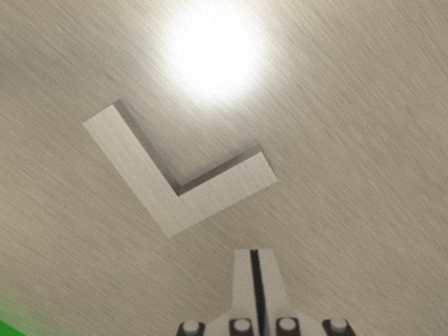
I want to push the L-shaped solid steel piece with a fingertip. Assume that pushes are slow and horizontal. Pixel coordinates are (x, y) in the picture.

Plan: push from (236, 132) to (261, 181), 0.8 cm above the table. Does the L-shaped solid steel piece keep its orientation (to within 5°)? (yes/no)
no
